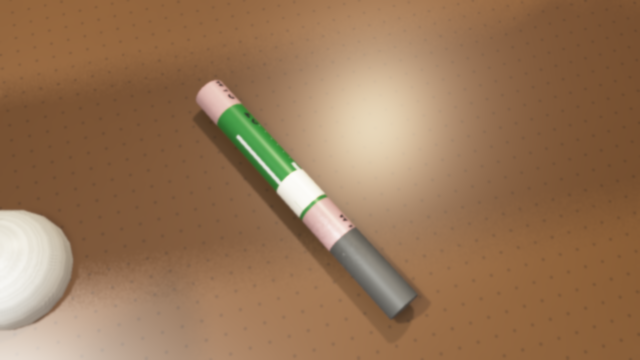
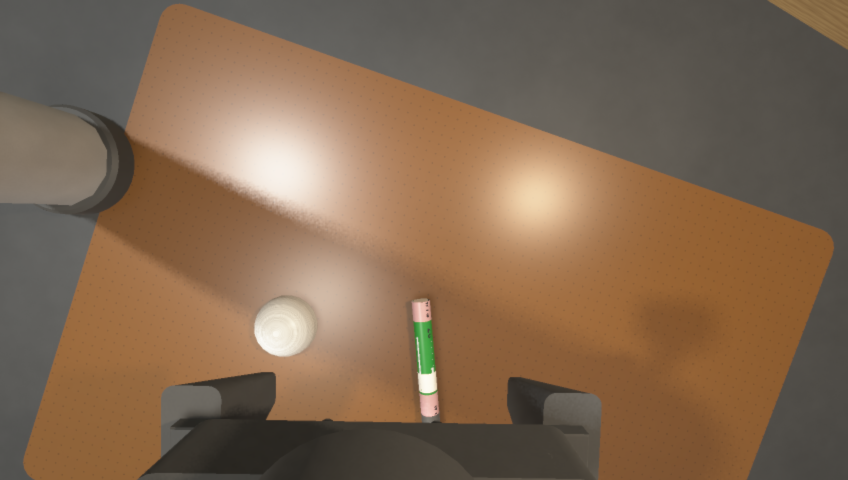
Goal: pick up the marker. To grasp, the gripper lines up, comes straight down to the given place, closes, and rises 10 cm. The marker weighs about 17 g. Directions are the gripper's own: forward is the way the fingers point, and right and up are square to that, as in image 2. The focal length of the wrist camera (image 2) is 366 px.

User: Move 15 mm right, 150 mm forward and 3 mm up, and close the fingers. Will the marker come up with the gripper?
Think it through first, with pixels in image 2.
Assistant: Open fingertips: (361, 307) and (482, 310)
Their height above the table: 13 mm
Way in: clear.
The fingers overlap it by 3 mm from their tips.
They meet a corner or a slope.
That's too steep for friction to hold.
Answer: No

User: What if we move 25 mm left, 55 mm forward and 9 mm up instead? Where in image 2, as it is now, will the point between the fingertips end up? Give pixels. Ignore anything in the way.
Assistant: (357, 332)

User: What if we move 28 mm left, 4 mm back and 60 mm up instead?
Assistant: (331, 256)

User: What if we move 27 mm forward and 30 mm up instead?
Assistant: (397, 311)

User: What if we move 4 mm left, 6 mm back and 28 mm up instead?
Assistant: (383, 332)

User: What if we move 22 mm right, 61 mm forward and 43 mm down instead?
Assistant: (432, 414)

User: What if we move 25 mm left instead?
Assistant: (336, 389)

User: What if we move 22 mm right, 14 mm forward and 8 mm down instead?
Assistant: (438, 393)
